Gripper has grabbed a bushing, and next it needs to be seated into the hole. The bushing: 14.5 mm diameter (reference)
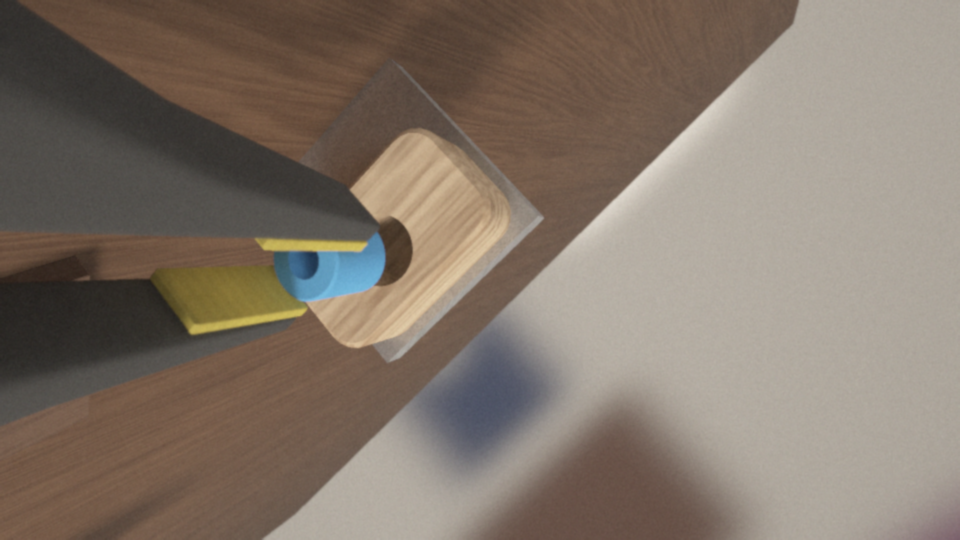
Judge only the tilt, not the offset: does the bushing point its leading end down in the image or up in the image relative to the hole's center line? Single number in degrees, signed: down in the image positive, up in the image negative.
-3

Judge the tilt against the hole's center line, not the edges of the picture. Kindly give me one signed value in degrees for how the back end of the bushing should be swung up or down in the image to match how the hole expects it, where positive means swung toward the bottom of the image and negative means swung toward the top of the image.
-3°

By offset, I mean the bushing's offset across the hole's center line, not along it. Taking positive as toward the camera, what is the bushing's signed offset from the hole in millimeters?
+3.9 mm

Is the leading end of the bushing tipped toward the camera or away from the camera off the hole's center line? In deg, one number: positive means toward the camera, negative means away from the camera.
7

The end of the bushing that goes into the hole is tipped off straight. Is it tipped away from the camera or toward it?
toward
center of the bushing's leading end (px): [353, 255]
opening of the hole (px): [379, 250]
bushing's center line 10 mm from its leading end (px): [320, 258]
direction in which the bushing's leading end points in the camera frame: [0.41, -0.07, 0.91]
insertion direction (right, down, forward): [0.30, -0.01, 0.95]

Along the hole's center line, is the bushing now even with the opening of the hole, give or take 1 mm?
no
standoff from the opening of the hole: 18.7 mm
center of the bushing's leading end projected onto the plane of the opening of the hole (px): [395, 255]
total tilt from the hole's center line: 8°
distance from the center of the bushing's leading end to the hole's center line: 4.1 mm
